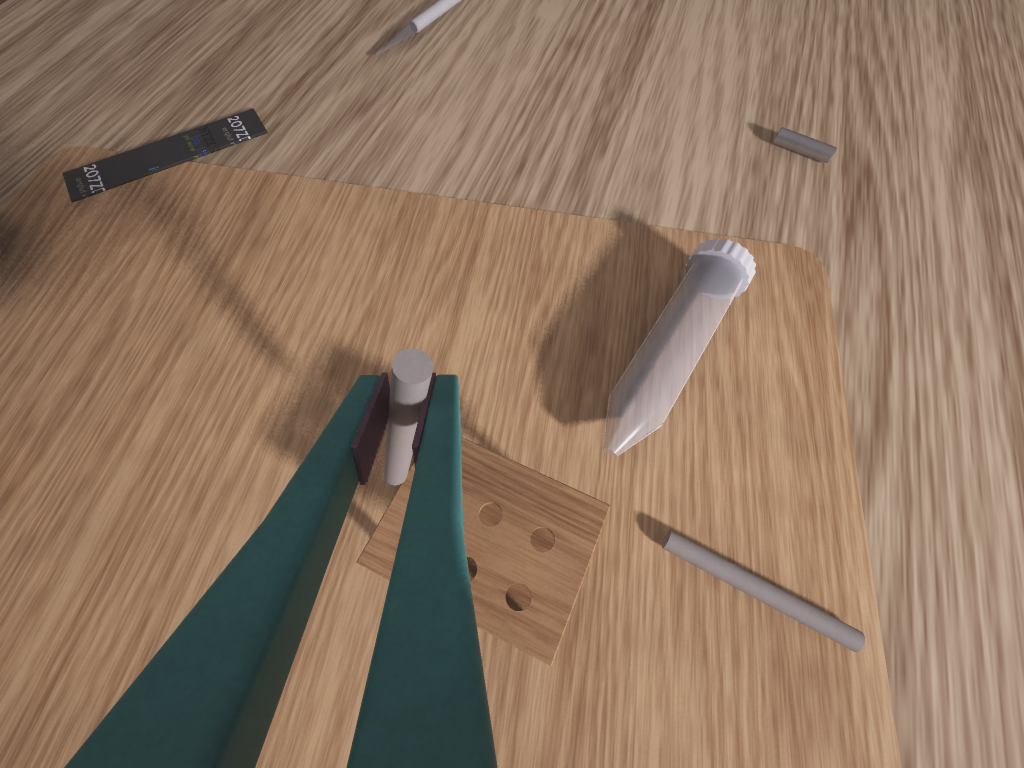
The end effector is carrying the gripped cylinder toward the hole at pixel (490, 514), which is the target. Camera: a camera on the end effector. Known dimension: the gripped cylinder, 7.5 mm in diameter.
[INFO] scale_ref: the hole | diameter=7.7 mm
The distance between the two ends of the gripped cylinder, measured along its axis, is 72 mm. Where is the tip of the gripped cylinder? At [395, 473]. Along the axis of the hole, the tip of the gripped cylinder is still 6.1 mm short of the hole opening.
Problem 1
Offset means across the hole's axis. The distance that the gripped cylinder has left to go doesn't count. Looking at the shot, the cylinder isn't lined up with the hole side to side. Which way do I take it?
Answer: Right
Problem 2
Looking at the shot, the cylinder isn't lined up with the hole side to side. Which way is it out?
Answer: Left
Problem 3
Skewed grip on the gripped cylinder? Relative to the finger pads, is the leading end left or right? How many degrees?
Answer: Left, 14°
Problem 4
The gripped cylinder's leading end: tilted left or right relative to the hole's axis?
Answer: Left
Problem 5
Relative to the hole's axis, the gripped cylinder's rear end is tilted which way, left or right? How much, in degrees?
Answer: Right, 14°
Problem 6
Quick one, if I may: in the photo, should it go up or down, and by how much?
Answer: Down, 11.6 mm
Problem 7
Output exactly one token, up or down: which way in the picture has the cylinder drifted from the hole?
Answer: up
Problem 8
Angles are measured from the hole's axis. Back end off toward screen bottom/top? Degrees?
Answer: Toward screen top, 2°
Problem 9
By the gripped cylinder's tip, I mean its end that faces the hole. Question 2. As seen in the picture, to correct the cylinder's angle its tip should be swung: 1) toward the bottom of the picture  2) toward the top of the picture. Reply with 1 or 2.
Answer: 2
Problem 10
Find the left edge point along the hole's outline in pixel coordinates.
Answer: [478, 514]
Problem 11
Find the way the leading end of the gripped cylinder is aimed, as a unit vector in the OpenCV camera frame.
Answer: [-0.26, 0.44, 0.86]
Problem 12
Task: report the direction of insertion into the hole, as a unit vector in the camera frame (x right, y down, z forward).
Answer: [-0.02, 0.43, 0.90]
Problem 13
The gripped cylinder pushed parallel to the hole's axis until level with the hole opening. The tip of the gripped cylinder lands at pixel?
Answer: [399, 478]
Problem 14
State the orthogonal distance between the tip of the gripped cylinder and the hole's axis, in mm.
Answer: 32.5 mm
